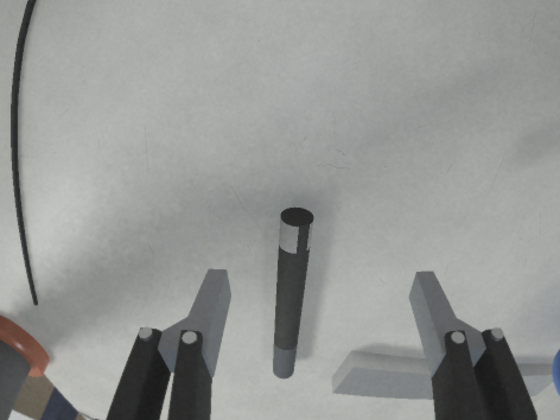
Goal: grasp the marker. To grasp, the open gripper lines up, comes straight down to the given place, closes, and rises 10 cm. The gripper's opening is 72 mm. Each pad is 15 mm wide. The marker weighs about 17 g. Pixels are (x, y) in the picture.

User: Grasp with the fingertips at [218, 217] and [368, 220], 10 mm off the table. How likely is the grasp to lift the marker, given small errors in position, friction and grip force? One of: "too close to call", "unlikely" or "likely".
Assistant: too close to call
